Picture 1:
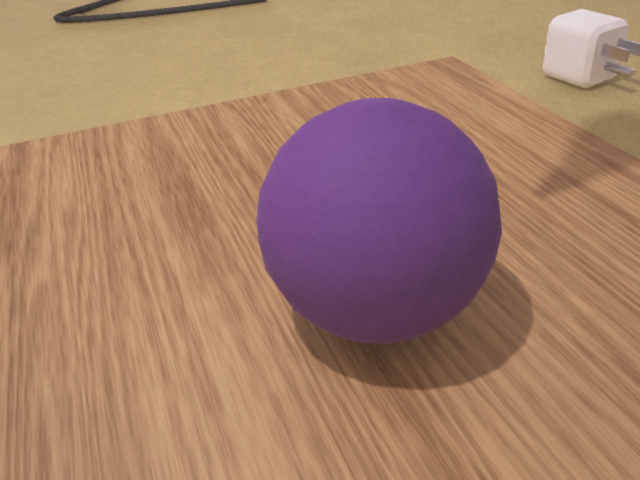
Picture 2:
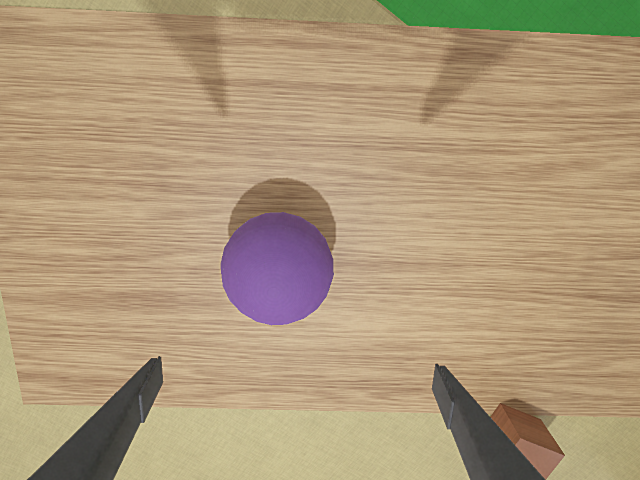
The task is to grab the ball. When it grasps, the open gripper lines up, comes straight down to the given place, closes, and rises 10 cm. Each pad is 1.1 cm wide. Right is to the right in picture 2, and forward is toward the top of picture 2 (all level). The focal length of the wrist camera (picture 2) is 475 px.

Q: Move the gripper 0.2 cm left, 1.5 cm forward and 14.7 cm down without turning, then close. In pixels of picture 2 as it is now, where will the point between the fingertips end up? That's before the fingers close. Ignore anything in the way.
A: (300, 216)

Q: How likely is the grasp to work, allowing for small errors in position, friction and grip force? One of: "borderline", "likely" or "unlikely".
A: unlikely
